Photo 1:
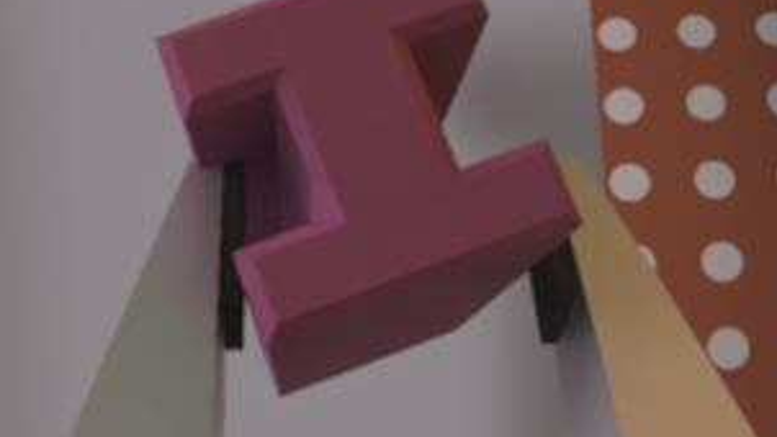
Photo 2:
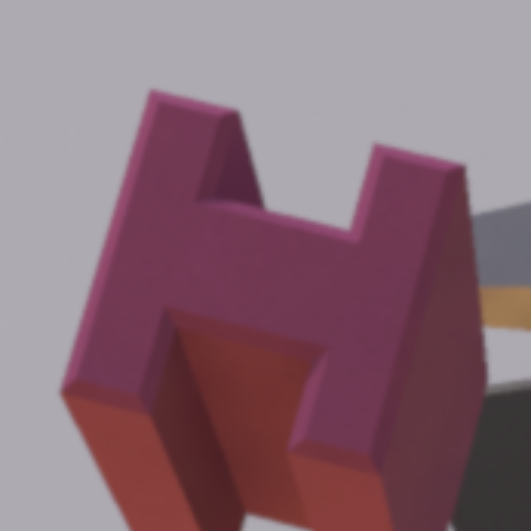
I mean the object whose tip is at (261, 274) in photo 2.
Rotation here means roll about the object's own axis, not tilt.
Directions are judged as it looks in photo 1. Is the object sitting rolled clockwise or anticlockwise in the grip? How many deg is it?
anticlockwise, 19.8 degrees
